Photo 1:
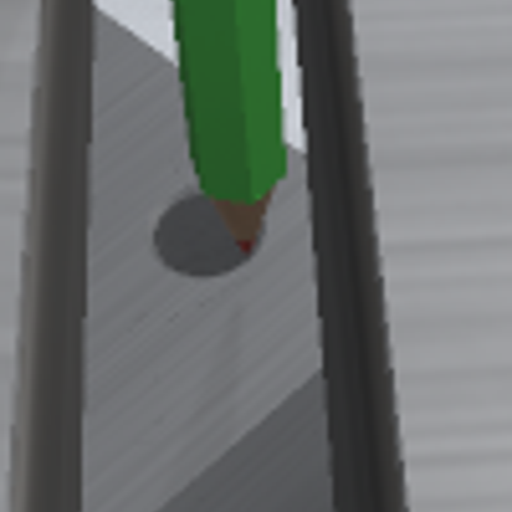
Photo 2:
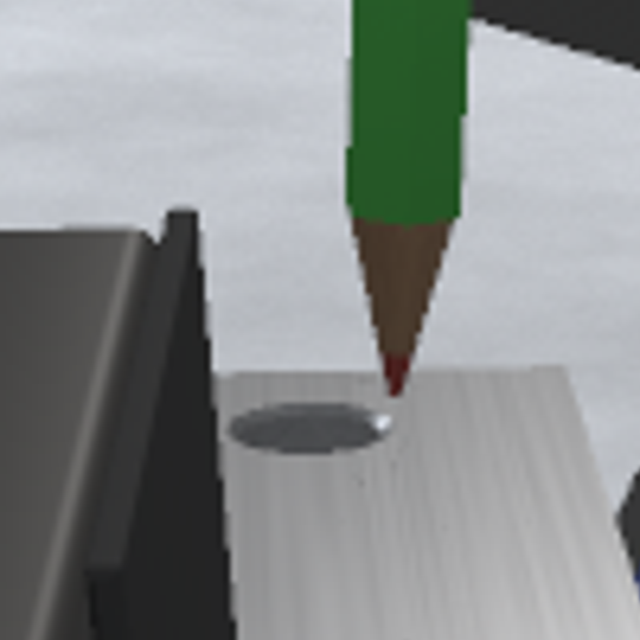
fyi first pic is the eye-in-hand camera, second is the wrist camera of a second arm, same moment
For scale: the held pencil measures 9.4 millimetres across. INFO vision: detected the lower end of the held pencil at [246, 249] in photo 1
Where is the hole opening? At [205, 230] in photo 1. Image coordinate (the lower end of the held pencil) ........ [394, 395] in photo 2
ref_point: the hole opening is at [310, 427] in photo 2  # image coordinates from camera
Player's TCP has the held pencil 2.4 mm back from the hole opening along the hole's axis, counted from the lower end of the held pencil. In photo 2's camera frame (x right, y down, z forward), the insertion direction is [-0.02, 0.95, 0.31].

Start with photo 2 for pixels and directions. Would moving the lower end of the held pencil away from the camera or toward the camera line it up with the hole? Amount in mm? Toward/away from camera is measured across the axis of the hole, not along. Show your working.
Photo 2: leading end at [394, 395], hole at [310, 427]
Photo 1: leading end at [246, 249], hole at [205, 230]
Let g be the gap along the axis, d the offset away from photo 2's camera, and s the offset to the right in photo 2
s ≈ 6.3 mm
In photo 2 it looks 2.3 mm out along the axis: 0.95 g + 0.32 d = 2.3
In photo 1 it looks 3.7 mm across the axis (right is positive): 0.82 d + 0.57 s = 3.7
Solving: g = 2.4 mm, d = 0.1 mm
=> toward, 0.1 mm
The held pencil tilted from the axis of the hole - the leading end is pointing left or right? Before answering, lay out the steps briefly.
Leading end at [394, 395]
20 mm back along its center line: [405, 134]
If it were straight, that would be at [392, 133]
The difference has a component of 12.8 px right
At about 13.78 px/mm, that's 12.8 / 13.78 = 0.9 mm
Its top leans asin(0.9 / 20) = 3° that way, so its leading end points left
=> left
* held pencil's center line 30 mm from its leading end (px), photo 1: [228, 62]
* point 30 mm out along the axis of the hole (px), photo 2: [303, 31]
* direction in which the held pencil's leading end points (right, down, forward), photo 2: [-0.06, 0.95, 0.31]
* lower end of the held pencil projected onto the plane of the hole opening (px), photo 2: [395, 426]
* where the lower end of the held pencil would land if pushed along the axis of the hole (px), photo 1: [248, 263]
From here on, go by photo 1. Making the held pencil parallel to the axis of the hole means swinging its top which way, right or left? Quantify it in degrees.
left, 1 deg
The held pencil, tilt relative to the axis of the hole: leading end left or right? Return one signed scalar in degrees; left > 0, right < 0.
1
